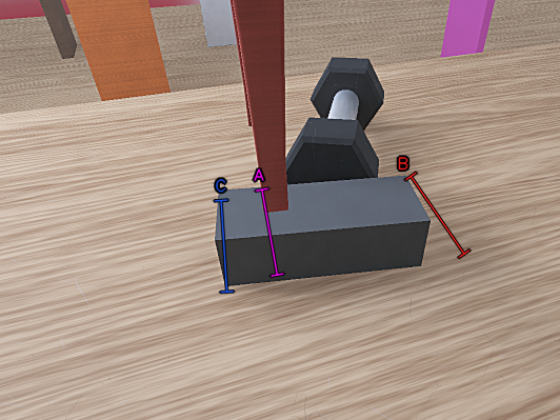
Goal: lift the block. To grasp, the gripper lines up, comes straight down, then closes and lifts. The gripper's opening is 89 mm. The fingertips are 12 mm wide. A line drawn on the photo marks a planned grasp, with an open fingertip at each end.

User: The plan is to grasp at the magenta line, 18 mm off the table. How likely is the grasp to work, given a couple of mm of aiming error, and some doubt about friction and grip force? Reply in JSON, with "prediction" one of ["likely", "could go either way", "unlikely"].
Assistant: {"prediction": "likely"}
